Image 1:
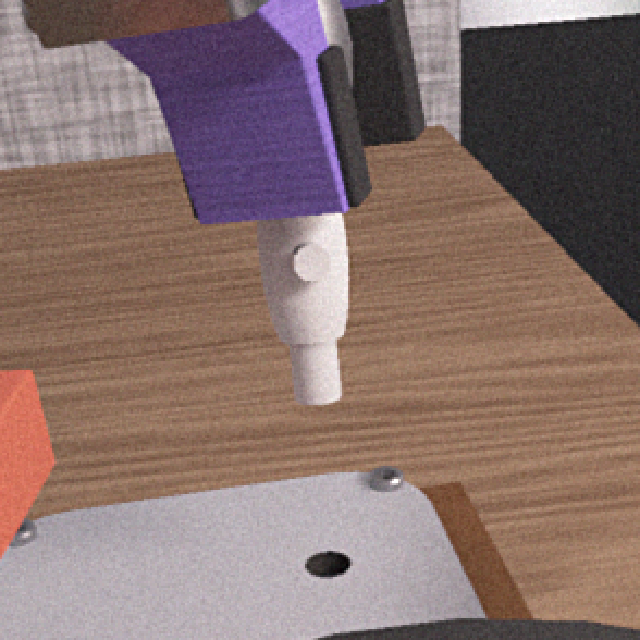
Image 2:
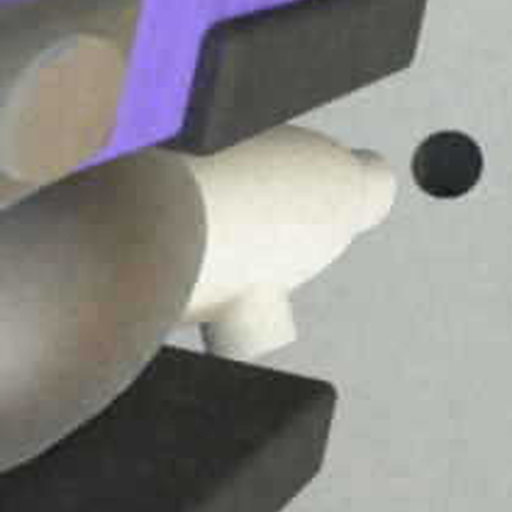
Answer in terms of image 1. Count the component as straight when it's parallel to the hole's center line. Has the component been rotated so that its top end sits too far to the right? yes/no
no
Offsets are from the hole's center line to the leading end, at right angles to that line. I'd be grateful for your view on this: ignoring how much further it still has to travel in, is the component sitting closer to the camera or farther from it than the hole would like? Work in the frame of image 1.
farther
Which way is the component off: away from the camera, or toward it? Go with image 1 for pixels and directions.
away
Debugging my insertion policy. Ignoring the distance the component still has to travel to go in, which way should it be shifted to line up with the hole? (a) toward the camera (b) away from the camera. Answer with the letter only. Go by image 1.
a
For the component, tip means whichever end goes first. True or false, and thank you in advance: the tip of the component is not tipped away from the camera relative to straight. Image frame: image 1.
True
